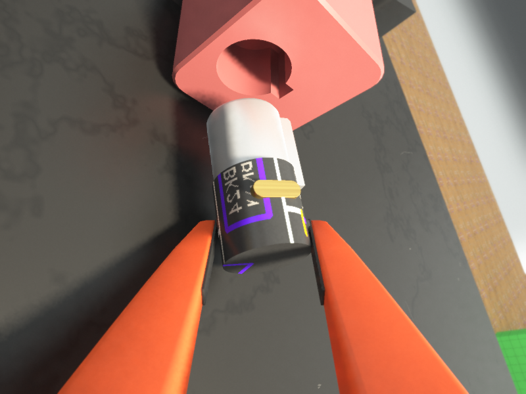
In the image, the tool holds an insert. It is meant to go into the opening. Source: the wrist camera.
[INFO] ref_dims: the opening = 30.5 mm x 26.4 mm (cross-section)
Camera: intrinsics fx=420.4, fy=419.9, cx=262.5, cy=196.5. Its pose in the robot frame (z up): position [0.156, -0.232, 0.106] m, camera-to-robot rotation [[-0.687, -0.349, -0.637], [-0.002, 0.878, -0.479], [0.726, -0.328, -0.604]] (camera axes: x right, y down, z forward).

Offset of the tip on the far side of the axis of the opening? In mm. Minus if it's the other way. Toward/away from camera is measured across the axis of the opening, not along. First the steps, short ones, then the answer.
Tip at [242, 119], opening at [254, 69]
Gap along the axis ≈ 14.3 mm
Pushed straight in, it lands at [243, 89]
Its miss has a component of 19.9 px to the far side
Scale that way ≈ 2.01 px/mm
Offset = 19.9 / 2.01 = 9.9 mm
So: 9.9
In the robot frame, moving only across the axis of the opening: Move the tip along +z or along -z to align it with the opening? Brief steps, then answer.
Move right ≈ 3.6 mm, along [-0.72, 0.00, 0.69]
Move to the far side ≈ -9.9 mm, along [-0.69, 0.00, -0.72]
z: 3.6 × 0.69 + -9.9 × -0.72 = 9.6 mm
So: +z
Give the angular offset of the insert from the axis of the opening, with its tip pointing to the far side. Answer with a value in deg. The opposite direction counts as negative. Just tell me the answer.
-5
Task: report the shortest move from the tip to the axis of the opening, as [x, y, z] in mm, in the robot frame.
[4.3, 0.0, 9.6]
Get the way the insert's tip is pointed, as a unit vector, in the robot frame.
[0.18, -0.98, -0.06]
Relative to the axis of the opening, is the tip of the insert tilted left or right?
Left
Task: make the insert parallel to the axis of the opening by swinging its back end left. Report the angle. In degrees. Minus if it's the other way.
10
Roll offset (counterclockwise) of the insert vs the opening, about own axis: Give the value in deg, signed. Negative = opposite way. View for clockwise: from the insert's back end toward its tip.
25
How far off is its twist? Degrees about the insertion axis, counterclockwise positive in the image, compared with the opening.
+25
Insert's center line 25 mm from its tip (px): [253, 182]
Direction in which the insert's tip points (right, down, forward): [-0.16, -0.91, 0.39]
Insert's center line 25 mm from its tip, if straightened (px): [240, 180]
